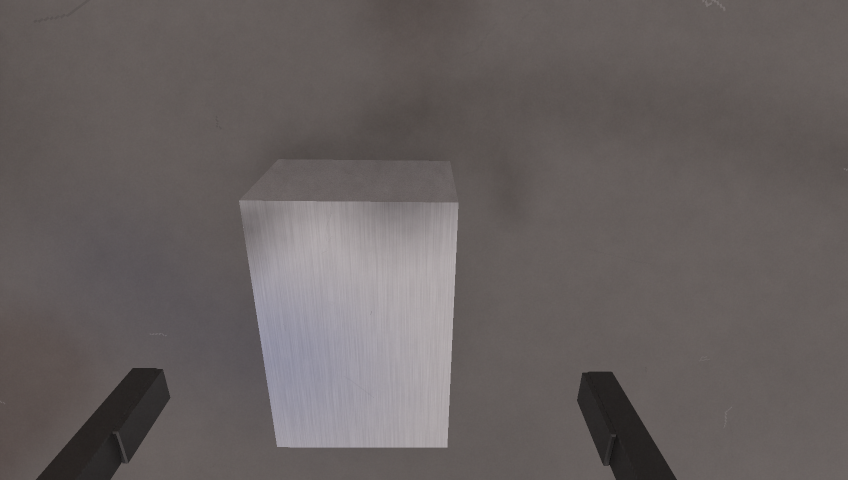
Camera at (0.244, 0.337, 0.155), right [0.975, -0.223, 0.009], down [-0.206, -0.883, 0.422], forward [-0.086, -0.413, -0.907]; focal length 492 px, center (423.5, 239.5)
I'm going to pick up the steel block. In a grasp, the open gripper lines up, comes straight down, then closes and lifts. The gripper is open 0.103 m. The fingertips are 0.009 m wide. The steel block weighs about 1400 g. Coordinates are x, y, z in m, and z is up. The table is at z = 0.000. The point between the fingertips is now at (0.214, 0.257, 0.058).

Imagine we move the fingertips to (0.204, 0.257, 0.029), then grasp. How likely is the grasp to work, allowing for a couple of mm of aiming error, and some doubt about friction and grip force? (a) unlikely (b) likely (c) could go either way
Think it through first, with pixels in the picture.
Open fingertips: (179, 322) and (517, 325)
Their height above the table: 0.029 m
Way in: clear.
The fingers overlap it by 0.009 m from their tips.
Width at the pads: 0.054 m
Once gripped, the pads press on it head-on.
Weight: about 1400 g
Center of mass: (363, 304), 0.001 m horizontally from the middle of where it's gripped
The pads can hold that.
Answer: b
